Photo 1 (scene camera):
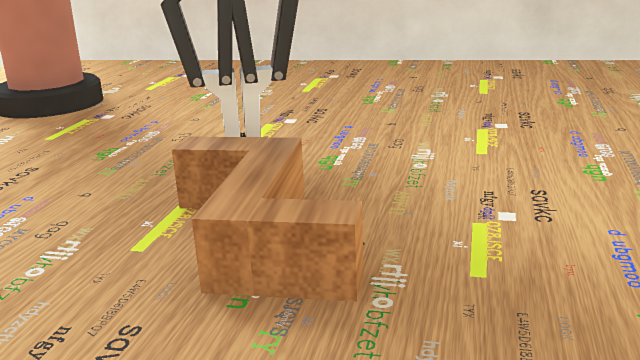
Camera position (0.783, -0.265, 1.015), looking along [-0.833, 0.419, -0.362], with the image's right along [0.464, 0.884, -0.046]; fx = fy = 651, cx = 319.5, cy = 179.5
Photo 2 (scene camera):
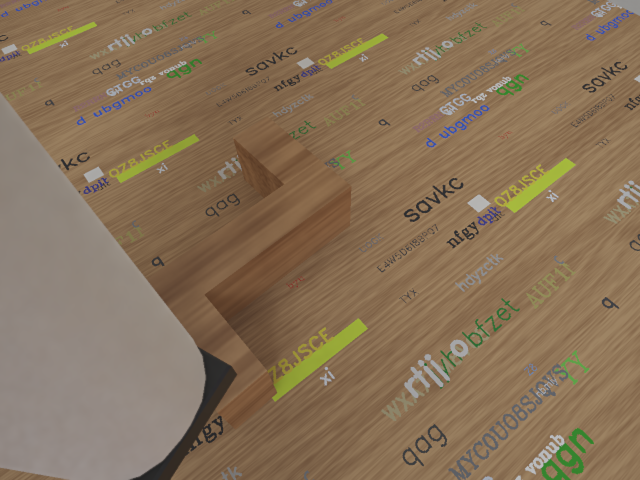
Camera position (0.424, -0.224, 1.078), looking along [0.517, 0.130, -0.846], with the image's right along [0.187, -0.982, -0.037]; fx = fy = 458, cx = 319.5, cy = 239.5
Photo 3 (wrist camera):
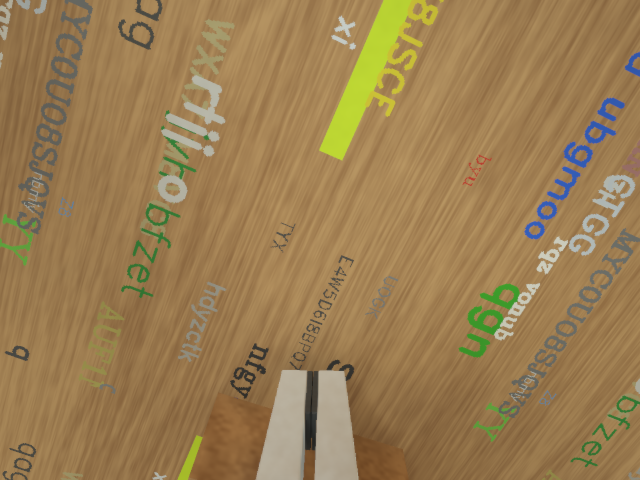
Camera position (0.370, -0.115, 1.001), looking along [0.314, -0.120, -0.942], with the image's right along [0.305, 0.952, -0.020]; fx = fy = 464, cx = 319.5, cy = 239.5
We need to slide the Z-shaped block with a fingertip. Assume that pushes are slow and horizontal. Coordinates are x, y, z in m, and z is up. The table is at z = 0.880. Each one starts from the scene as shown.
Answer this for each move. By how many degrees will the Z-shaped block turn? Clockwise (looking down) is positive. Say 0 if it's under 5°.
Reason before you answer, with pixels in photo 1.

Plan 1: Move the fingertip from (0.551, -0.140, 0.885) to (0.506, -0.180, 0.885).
Center of mass: (257, 205)
Path: (341, 236) to (222, 222)
Looking along the push, its line passes 0.001 m right of the center of mass.
That leaves almost no lever to turn it.
Answer: 0

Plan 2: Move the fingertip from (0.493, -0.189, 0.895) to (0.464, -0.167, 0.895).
Center of mass: (257, 205)
Path: (192, 196) to (216, 170)
Looking along the push, its line passes 0.036 m left of the center of mass.
Pushing on the left turns it clockwise.
Answer: 11

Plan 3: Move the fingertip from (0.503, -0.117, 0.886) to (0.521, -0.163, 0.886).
Center of mass: (257, 205)
Path: (334, 189) to (265, 222)
The line of the push goes through the center of mass.
The fingertip meets that side 59° from head-on, so it slides along it, and the force ends up right of the center of mass.
That turns it counterclockwise.
Answer: -20

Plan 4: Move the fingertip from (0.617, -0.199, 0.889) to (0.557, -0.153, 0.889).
Center of mass: (257, 205)
Path: (280, 345) to (320, 240)
Looking along the push, its line passes 0.032 m right of the center of mass.
Pushing on the right turns it counterclockwise.
Answer: -20

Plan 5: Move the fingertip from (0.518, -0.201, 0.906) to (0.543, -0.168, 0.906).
Center of mass: (257, 205)
Path: (182, 198) to (273, 201)
Looking along the push, its line passes 0.017 m right of the center of mass.
Pushing on the right turns it counterclockwise.
Answer: -25

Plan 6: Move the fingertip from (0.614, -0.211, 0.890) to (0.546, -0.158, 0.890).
Center of mass: (257, 205)
Path: (244, 348) to (299, 230)
Looking along the push, its line passes 0.022 m right of the center of mass.
Pushing on the right turns it counterclockwise.
Answer: -20

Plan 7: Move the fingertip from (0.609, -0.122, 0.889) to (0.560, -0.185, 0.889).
Center of mass: (257, 205)
Path: (454, 270) to (256, 261)
Looking along the push, its line passes 0.041 m left of the center of mass.
Pushing on the left turns it clockwise.
Answer: 27

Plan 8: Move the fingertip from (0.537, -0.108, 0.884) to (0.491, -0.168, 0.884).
Center of mass: (257, 205)
Path: (383, 211) to (235, 206)
Looking along the push, its line passes 0.025 m right of the center of mass.
Pushing on the right turns it counterclockwise.
Answer: -34
